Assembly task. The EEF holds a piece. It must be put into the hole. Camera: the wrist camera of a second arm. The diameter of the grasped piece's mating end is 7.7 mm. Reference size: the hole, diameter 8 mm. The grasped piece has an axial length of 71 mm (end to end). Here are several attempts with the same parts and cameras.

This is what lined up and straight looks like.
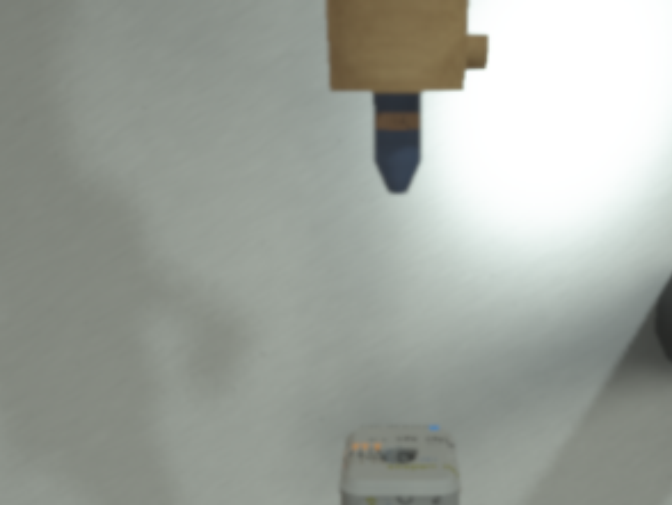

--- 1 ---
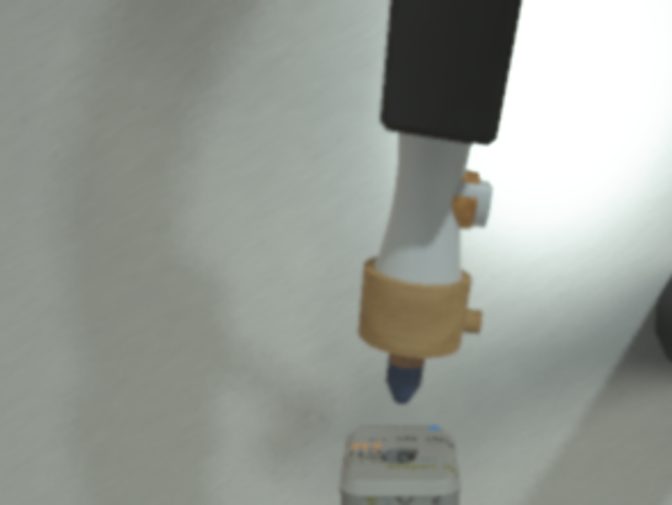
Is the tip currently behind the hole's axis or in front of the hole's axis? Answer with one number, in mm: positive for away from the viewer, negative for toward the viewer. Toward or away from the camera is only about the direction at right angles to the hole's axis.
10

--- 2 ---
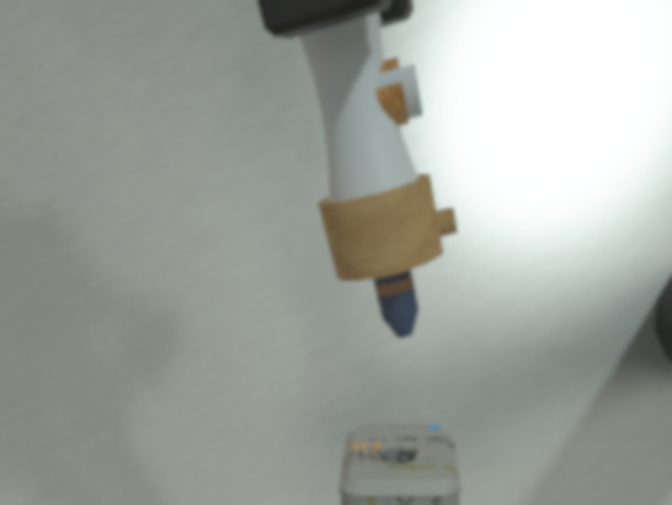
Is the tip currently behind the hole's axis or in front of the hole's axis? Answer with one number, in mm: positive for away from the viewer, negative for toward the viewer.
11

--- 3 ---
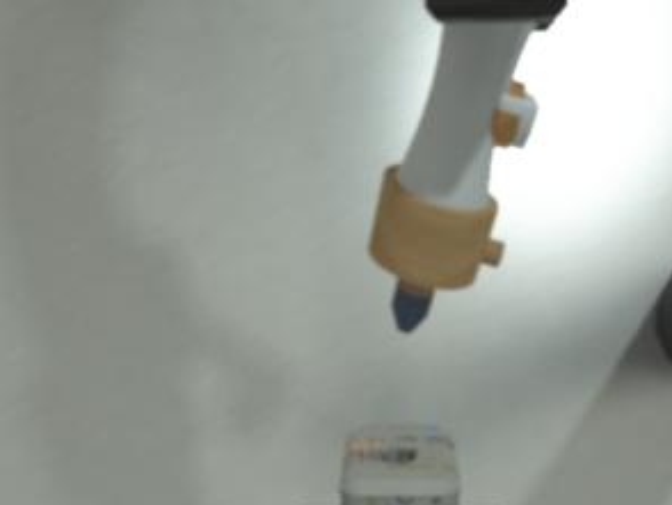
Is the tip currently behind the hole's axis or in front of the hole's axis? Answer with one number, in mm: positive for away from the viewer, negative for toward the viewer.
10
